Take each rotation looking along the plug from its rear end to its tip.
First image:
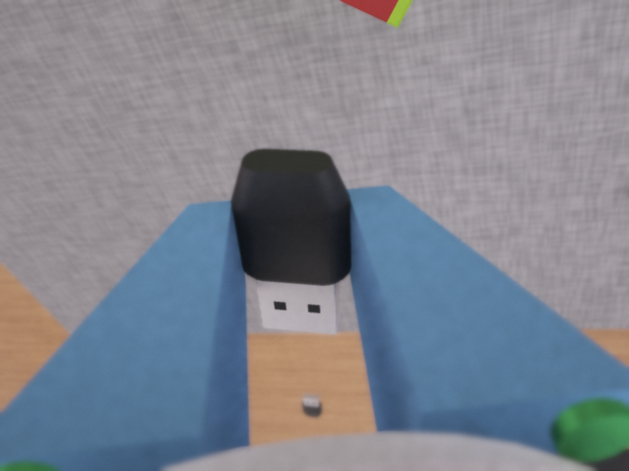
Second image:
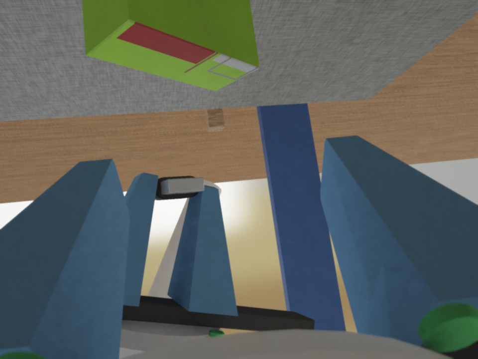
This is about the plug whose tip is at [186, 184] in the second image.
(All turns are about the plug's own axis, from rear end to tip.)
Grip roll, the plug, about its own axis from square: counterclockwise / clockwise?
clockwise
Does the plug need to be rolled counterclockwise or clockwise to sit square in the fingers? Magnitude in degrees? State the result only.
14.7° counterclockwise
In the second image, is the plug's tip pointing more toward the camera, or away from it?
toward
